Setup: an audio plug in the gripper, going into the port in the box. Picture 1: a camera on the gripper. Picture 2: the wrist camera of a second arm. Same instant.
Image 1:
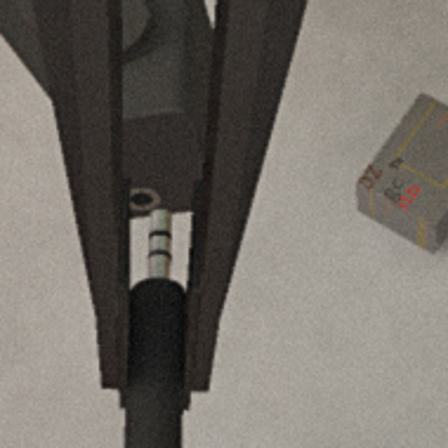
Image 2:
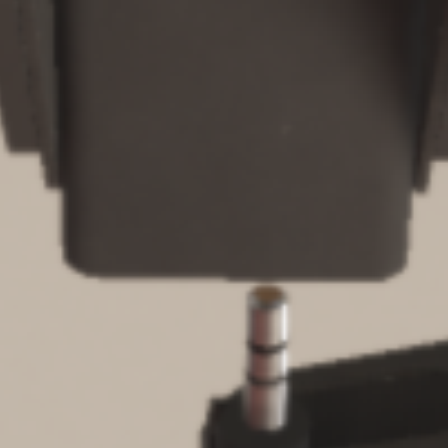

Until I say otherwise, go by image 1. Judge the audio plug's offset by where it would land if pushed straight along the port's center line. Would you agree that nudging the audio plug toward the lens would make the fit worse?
Yes
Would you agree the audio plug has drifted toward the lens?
Yes
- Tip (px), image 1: (161, 213)
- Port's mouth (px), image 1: (141, 199)
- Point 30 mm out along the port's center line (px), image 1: (134, 359)
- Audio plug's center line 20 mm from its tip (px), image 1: (157, 328)
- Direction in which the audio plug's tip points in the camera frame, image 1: [0.03, -0.89, 0.46]
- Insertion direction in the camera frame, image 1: [0.03, -0.89, 0.46]
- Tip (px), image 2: (267, 292)
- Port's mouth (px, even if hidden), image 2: (138, 221)
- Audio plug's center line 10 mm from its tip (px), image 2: (265, 386)
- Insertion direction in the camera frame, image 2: [0.02, -0.82, -0.57]
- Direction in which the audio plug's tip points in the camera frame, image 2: [0.02, -0.82, -0.57]
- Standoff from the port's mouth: 11.3 mm
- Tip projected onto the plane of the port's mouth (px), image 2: (270, 179)
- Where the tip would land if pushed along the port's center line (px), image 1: (163, 155)
